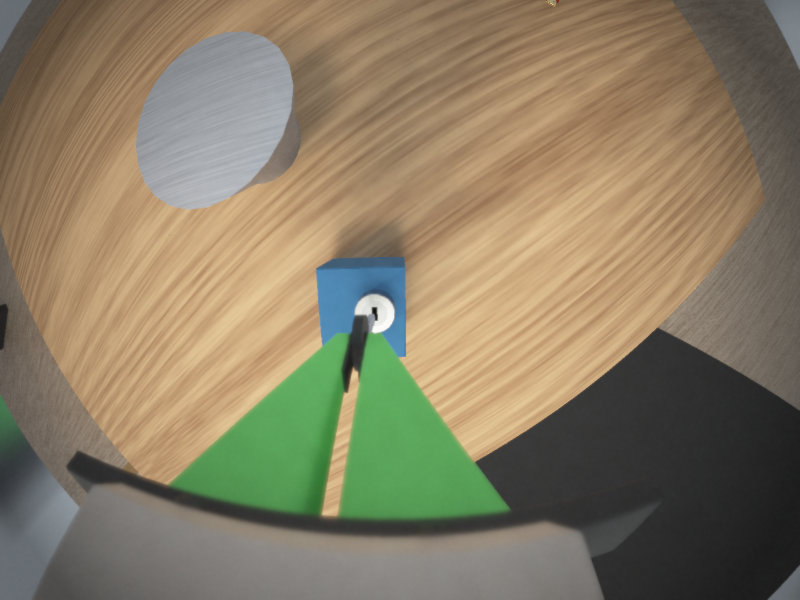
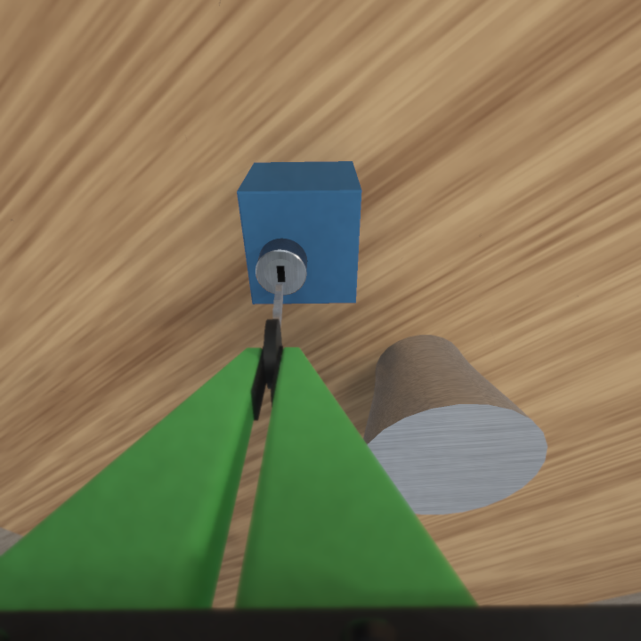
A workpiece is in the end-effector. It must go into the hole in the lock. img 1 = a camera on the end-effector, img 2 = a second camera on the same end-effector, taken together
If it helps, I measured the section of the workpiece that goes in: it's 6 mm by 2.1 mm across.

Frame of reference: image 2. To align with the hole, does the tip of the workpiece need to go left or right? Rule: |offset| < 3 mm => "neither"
neither
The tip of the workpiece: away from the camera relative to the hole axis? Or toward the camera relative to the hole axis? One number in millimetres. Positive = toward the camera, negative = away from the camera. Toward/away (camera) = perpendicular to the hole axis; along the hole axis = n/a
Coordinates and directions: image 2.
0.1
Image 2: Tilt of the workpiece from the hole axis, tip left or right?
left
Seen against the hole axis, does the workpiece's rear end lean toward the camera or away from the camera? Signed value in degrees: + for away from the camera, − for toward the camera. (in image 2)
3.5
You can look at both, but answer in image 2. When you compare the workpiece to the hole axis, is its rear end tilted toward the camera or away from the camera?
away
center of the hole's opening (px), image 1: (374, 313)
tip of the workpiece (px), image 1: (372, 319)
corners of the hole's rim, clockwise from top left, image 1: (371, 306), (377, 306), (377, 320), (371, 320)
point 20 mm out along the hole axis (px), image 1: (370, 327)
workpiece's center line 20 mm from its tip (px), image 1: (366, 331)
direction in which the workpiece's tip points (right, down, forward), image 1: [0.03, -0.20, 0.98]
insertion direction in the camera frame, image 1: [0.00, -0.27, 0.96]
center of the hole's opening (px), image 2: (281, 273)
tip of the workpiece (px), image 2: (279, 285)
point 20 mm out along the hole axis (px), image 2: (275, 303)
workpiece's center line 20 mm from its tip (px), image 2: (276, 322)
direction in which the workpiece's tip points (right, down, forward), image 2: [-0.04, -0.63, 0.77]
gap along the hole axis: 8.7 mm
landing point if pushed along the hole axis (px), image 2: (281, 273)
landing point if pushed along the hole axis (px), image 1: (374, 313)
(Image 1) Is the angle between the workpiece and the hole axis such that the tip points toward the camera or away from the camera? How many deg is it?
3.3 deg away
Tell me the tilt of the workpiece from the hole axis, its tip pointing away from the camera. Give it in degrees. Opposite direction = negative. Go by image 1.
3.3
